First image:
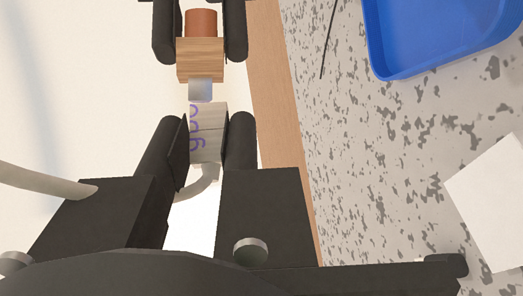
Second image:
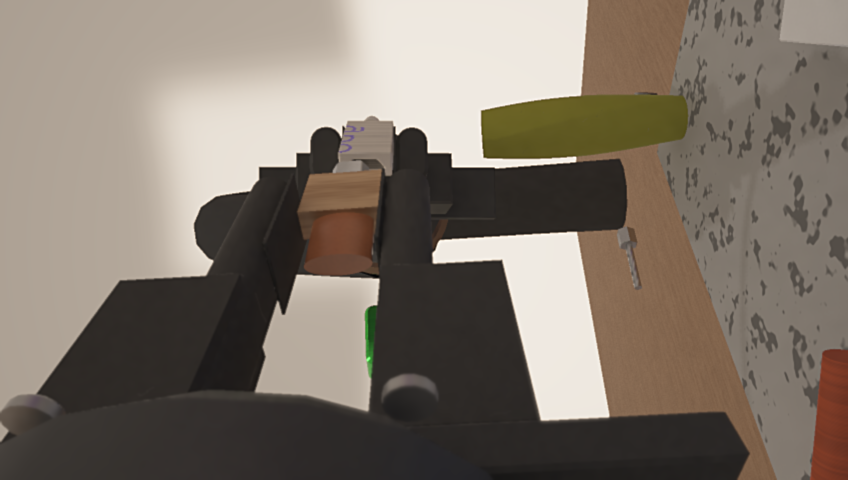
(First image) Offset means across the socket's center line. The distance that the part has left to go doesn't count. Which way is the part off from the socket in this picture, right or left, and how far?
Left, 3.4 mm
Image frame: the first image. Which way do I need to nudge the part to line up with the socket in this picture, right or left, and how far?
Right, 3.4 mm
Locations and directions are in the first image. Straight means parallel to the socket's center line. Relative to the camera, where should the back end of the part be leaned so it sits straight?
Away from the camera
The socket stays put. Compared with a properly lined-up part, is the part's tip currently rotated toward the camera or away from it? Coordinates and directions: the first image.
The tip is rotated 3° away from the camera.
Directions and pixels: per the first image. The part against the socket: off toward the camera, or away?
away
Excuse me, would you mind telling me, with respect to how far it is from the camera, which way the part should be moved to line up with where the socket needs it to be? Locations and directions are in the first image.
Nearer the camera
